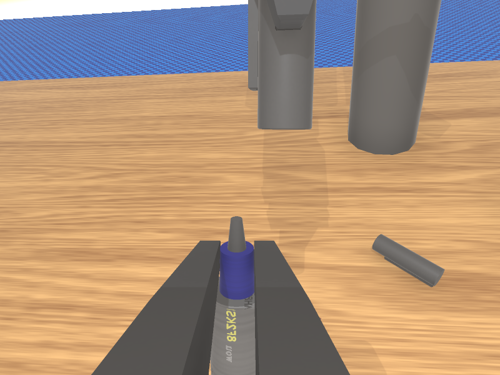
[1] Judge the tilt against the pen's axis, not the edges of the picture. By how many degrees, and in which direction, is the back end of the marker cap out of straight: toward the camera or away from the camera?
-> 8°, away from the camera
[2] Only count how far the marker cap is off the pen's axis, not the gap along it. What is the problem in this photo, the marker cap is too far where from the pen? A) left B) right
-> B
